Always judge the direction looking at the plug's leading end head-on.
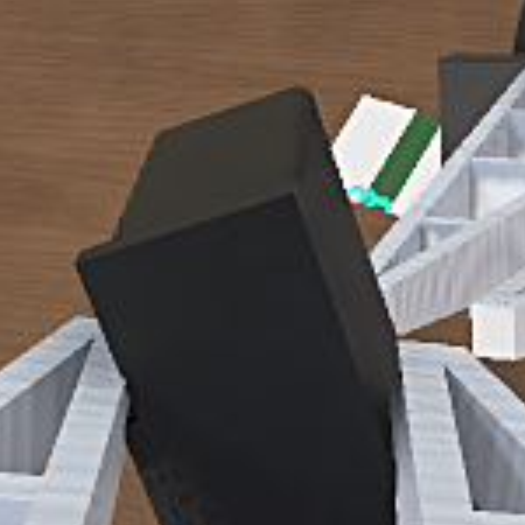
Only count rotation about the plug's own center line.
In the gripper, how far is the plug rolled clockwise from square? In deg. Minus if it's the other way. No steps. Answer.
24
